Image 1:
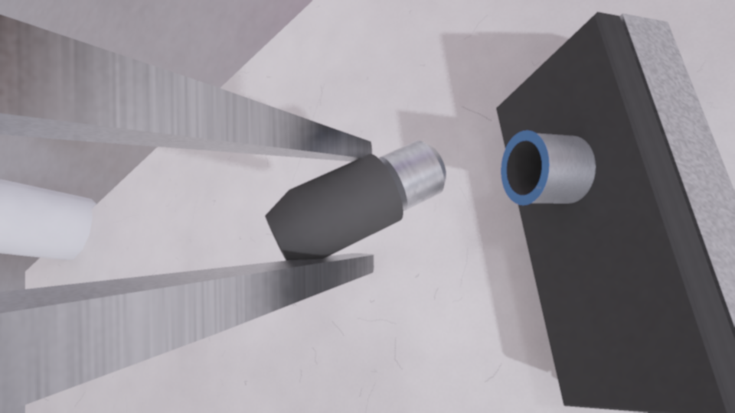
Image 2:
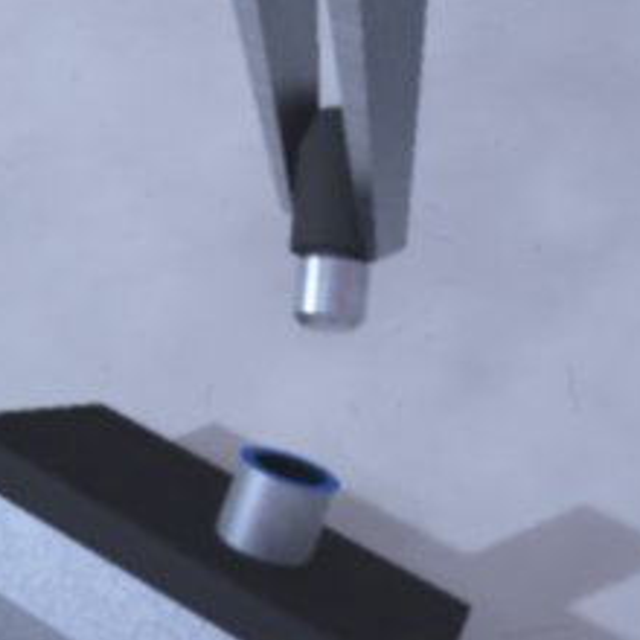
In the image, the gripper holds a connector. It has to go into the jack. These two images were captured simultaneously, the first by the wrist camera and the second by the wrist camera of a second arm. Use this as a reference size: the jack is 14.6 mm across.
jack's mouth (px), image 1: (523, 168)
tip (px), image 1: (434, 163)
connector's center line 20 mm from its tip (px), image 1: (361, 198)
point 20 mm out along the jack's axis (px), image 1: (456, 165)
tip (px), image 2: (327, 328)
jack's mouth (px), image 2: (290, 468)
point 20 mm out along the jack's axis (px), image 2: (326, 370)
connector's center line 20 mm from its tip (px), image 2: (337, 222)
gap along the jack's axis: 27.8 mm
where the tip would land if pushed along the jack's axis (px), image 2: (277, 467)
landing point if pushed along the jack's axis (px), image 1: (531, 167)

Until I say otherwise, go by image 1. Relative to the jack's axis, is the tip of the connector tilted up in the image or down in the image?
up

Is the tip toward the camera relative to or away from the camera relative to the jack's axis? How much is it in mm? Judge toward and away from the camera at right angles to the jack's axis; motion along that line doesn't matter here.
3.1 mm toward

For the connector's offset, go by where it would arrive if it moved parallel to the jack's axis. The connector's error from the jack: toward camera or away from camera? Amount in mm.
Toward camera, 3.1 mm.

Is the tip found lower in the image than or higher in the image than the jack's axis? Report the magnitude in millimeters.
0.2 mm higher

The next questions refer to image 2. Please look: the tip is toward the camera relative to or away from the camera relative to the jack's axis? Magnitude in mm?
2.0 mm toward
